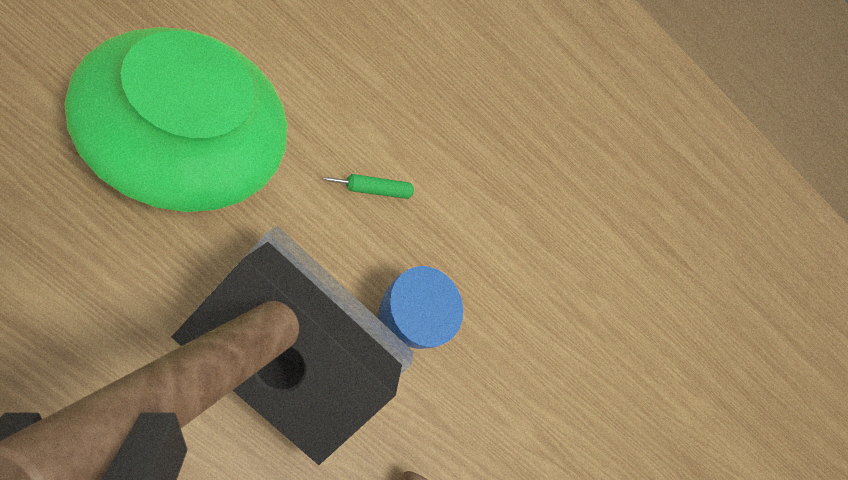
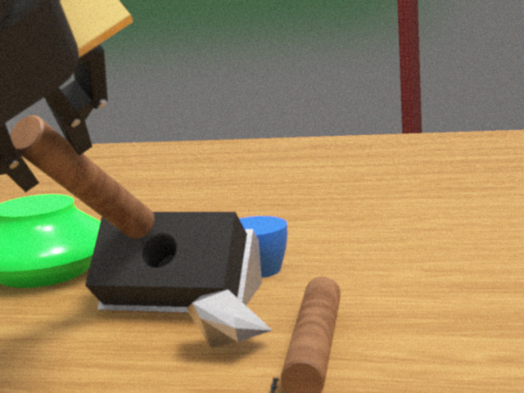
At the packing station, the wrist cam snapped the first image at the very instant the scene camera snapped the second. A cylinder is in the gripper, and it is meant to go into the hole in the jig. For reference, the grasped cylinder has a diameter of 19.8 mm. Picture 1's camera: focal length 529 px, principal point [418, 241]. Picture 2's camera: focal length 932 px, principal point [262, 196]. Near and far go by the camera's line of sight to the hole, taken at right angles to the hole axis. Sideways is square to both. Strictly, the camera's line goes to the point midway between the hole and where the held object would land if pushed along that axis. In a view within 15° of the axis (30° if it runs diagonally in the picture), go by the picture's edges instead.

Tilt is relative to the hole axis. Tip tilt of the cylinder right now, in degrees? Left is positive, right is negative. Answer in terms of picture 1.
-10°

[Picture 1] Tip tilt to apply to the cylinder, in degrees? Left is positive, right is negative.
+10°

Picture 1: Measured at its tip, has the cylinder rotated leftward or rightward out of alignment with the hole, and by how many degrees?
Rightward, 10°

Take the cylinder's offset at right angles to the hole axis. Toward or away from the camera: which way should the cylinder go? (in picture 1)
Away from the camera

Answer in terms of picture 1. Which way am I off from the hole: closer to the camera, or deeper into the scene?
Closer to the camera.

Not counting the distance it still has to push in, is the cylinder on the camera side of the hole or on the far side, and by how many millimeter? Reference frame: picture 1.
On the camera side, 16.7 mm.
